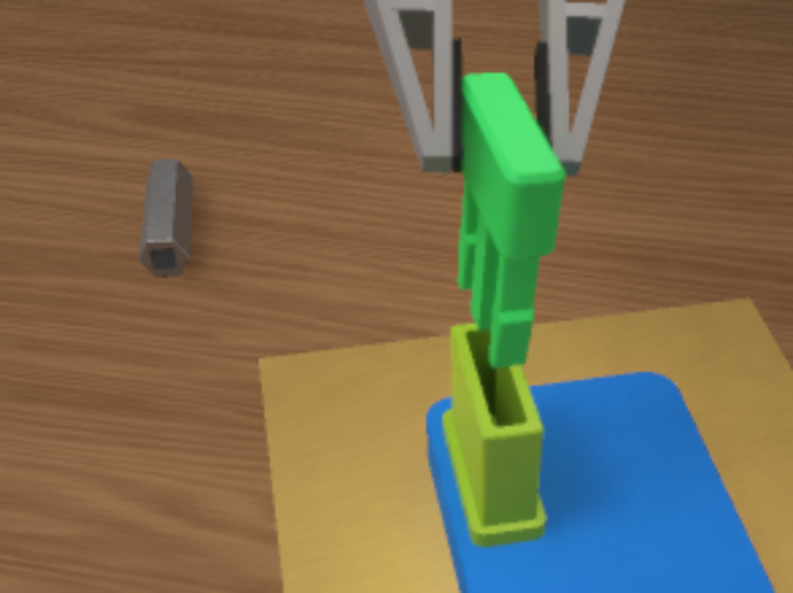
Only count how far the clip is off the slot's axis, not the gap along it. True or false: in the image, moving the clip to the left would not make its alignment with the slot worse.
False
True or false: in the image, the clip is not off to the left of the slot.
False
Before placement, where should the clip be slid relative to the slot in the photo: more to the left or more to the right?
It should be slid more to the right.
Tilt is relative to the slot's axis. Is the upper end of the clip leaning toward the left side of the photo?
No
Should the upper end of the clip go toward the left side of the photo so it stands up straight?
Yes
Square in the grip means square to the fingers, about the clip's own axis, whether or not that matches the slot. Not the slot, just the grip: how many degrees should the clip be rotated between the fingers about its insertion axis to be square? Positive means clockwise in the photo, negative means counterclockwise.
12°
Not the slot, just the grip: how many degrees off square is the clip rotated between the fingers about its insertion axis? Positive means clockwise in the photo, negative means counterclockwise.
-12°
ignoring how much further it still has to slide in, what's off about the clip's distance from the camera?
it's too close
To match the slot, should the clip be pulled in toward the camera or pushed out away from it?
Pushed out
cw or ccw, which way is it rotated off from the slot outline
ccw
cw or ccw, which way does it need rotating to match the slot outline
cw
